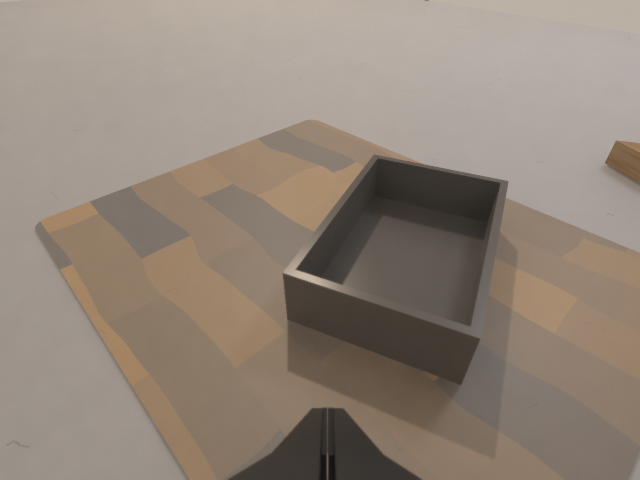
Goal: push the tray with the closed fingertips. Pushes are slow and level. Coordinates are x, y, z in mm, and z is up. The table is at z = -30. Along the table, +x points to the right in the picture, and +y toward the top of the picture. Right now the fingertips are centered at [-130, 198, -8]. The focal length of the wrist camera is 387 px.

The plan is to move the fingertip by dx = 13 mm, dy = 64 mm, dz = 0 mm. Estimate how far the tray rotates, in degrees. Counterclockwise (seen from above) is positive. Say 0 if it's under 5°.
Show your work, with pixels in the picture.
The push goes from [327, 419] to [354, 278].
In the picture, it goes mostly up.
The center of mass is at [406, 250]. Projected to the push's height, it's at [409, 235].
The push's line passes left of the center of mass.
Pushing up, left of the center of mass, turns it clockwise.
Answer: -6

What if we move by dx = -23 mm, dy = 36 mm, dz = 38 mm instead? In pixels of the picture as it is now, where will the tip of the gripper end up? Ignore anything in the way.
[257, 259]

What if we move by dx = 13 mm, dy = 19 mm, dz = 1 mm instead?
[364, 366]
